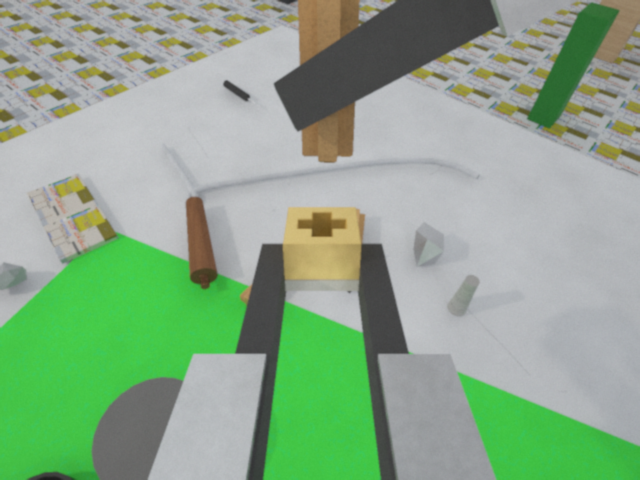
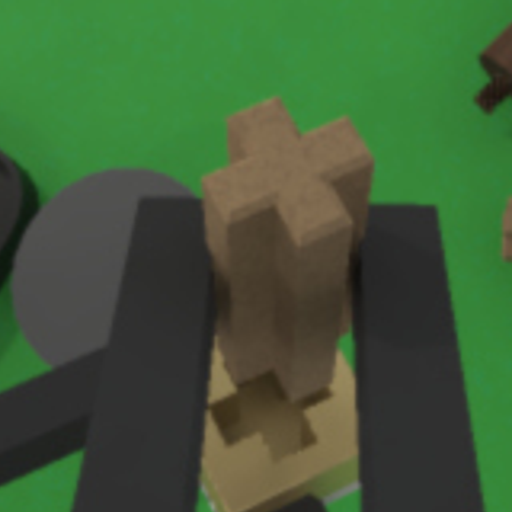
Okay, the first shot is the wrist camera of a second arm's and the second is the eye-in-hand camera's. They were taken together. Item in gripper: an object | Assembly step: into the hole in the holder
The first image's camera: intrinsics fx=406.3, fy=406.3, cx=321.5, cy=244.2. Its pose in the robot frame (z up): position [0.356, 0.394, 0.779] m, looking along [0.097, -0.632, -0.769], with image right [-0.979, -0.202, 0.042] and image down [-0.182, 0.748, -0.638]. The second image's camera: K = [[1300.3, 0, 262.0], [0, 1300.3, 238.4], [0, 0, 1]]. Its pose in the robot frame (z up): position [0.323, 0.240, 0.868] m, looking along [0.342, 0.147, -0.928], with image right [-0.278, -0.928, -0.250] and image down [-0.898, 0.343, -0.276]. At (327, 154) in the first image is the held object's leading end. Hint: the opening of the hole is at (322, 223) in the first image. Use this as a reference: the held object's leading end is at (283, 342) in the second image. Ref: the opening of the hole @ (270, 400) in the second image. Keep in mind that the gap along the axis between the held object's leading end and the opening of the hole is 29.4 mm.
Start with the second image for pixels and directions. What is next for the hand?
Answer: Shift the object 2.0 mm left and 1.3 mm away from the camera. Then slide it straight in.
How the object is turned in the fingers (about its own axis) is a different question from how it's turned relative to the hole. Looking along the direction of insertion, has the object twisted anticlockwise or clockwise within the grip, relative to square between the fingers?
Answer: anticlockwise
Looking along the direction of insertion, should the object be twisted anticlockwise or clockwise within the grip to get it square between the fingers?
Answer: clockwise
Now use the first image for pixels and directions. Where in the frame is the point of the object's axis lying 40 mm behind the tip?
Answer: (328, 35)
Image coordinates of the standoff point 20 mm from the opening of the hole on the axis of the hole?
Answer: (322, 178)
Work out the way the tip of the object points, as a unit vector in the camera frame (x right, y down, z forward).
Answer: [0.00, 0.84, 0.55]
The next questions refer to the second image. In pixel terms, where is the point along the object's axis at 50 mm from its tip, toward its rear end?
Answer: (288, 177)
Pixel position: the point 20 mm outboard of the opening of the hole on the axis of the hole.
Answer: (270, 356)
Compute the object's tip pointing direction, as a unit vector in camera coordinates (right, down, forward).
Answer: [0.00, 0.45, 0.89]
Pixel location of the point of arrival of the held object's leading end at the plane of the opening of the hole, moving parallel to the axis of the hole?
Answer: (281, 407)
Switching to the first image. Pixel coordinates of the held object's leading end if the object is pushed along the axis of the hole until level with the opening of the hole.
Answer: (327, 222)
